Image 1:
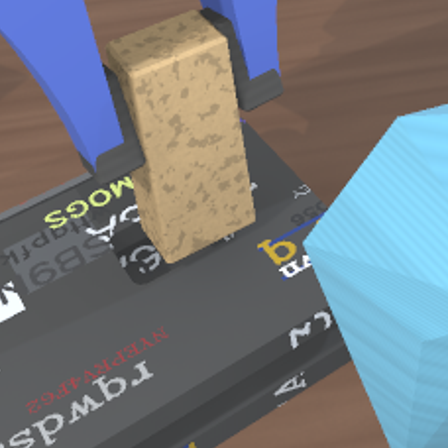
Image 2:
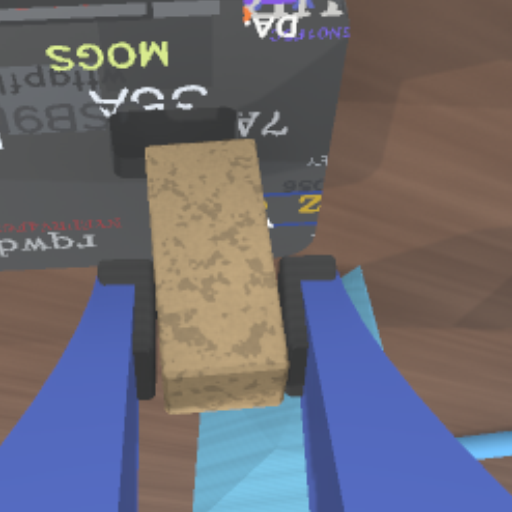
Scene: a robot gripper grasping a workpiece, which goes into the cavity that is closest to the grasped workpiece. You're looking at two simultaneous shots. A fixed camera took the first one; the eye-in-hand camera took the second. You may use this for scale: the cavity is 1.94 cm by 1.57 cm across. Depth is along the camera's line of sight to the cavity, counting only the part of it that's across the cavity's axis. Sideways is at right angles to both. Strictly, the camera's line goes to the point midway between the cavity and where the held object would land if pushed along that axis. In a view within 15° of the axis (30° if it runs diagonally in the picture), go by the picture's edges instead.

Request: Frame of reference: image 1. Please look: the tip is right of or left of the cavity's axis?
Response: Right
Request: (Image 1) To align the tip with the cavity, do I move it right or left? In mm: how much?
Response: Left, 4.5 mm
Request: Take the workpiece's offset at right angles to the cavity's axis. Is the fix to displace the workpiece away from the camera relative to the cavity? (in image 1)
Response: Yes
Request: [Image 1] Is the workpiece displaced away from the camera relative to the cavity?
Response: No
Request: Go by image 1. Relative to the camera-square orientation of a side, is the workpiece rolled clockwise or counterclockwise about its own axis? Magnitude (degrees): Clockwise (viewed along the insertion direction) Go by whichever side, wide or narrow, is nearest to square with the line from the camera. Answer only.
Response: Counterclockwise, 17°
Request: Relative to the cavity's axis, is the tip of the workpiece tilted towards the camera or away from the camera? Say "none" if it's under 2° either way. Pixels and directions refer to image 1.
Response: none
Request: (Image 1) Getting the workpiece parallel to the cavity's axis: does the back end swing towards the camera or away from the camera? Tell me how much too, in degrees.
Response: Towards, 1°
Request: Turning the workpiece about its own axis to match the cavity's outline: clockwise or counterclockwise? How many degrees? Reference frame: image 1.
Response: 0°
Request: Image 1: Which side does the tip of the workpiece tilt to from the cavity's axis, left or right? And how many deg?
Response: Left, 2°
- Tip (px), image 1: (199, 225)
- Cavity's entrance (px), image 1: (173, 235)
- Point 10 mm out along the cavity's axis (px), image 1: (162, 190)
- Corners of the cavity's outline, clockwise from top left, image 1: (104, 238), (205, 186), (242, 231), (137, 288)
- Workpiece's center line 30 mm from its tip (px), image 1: (173, 81)
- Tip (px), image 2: (200, 166)
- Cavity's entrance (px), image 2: (173, 144)
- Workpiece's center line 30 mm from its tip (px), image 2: (219, 337)
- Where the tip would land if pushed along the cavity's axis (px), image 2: (199, 156)
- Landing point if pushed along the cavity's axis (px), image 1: (201, 234)
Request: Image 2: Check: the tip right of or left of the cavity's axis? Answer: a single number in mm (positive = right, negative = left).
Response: 3.8
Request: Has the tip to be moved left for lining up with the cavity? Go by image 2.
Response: Yes
